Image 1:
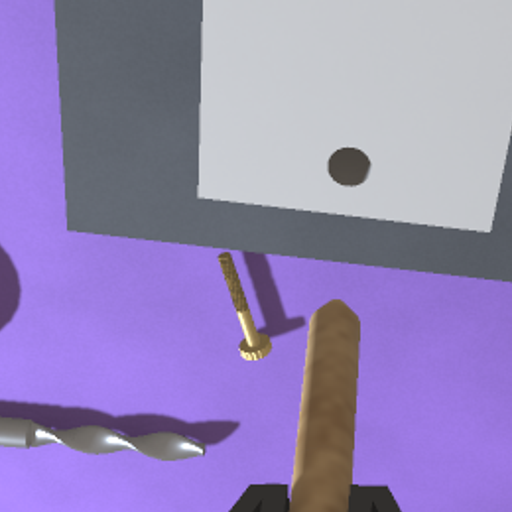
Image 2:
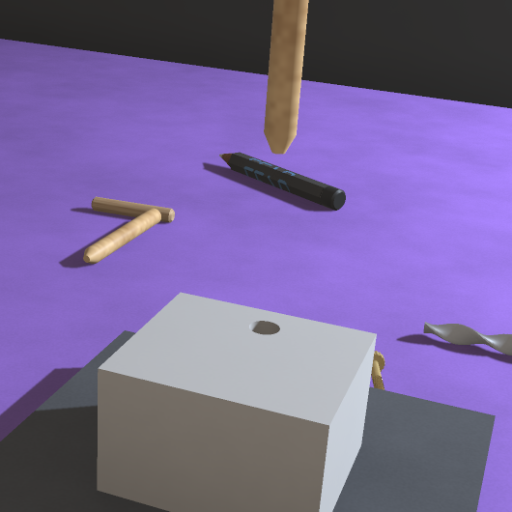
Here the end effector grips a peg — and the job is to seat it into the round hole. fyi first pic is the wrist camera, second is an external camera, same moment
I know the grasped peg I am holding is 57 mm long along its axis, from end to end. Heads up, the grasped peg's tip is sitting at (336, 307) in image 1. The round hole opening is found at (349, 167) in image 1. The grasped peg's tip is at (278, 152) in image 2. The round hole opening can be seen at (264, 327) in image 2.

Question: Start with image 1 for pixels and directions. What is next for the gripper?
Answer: Shift the peg 1.6 mm further from the camera. Then guide it straight in.

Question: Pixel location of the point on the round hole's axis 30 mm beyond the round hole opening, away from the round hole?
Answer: (341, 268)

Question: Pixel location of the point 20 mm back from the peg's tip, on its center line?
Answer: (328, 400)

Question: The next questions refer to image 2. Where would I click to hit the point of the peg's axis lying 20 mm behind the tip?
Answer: (286, 57)

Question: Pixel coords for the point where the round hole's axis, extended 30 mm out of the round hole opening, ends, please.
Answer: (274, 204)

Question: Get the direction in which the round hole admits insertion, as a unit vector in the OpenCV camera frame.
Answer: [-0.06, 0.92, 0.39]

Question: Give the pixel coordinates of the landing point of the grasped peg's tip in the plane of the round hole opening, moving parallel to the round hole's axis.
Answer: (263, 330)

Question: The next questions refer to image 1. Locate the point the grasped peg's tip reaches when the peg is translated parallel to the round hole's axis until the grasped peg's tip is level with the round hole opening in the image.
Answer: (348, 158)

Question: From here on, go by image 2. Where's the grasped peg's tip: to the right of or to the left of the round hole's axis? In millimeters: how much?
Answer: 0.2 mm left
